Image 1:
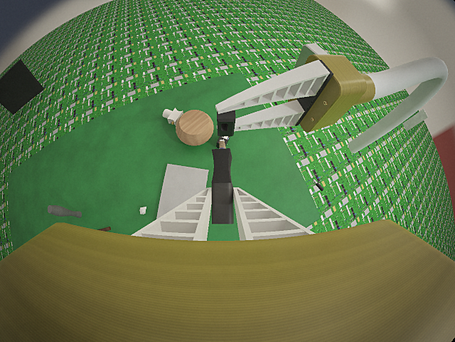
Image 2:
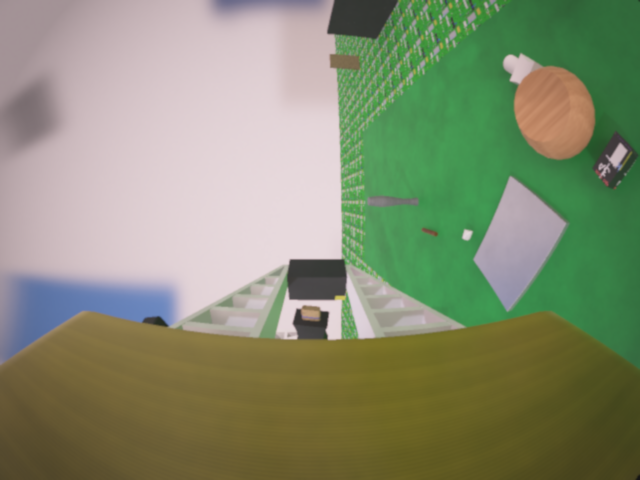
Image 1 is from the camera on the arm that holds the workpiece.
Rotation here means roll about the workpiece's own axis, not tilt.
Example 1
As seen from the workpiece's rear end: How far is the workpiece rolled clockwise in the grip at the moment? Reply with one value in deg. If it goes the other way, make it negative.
-7
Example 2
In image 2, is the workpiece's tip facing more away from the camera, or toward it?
toward
